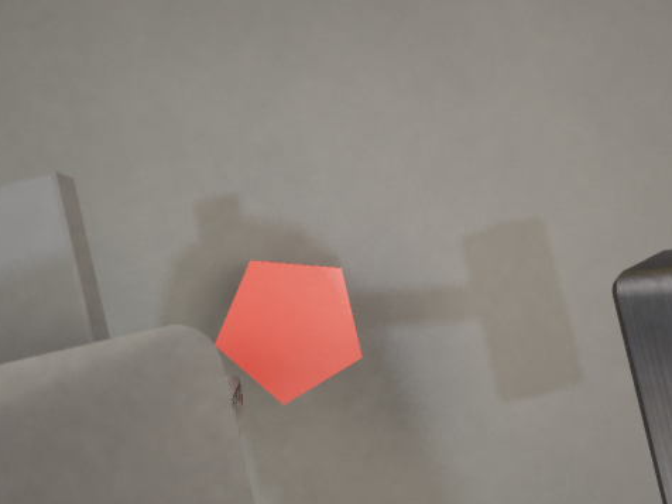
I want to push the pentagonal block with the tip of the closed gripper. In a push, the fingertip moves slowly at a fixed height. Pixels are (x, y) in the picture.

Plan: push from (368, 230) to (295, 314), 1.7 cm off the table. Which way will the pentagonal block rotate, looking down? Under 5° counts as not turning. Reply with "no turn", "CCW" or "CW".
no turn
